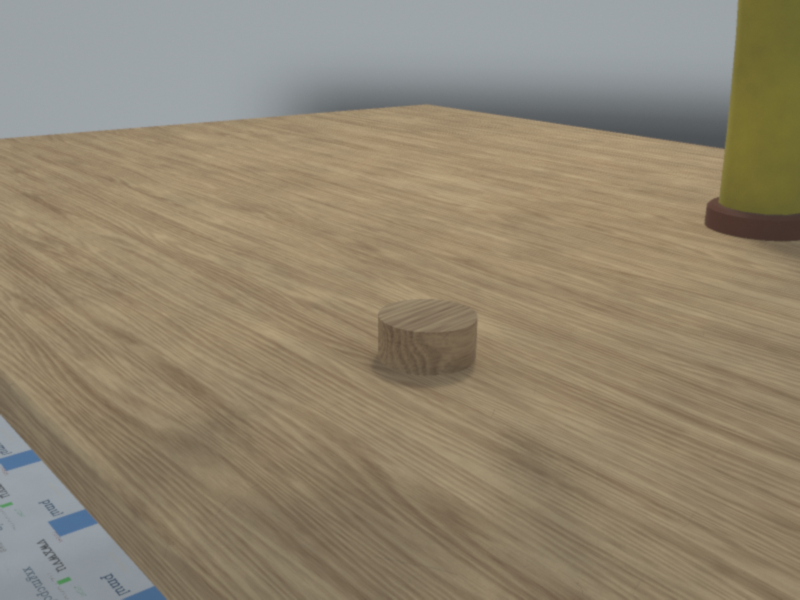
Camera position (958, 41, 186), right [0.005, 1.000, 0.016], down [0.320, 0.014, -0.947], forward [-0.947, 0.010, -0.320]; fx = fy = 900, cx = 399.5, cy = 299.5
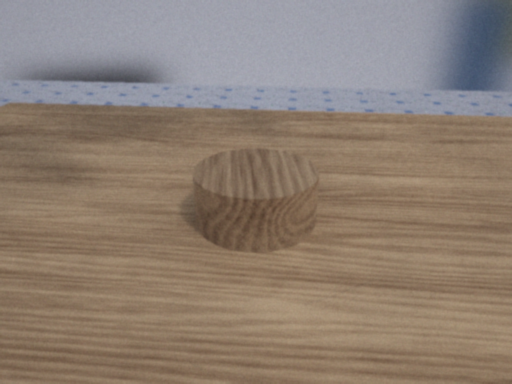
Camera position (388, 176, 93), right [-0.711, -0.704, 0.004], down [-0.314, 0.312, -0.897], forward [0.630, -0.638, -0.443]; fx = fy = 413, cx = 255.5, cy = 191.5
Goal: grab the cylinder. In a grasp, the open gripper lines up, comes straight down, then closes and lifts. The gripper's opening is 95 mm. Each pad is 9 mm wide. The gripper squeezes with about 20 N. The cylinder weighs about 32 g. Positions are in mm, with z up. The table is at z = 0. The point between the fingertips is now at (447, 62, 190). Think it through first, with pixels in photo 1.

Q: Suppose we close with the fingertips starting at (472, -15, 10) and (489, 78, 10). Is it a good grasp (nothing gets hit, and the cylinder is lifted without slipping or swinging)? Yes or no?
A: Open fingertips: (292, 318) and (457, 331)
Their height above the table: 10 mm
Way in: a finger hits the cylinder at (461, 305).
Answer: No
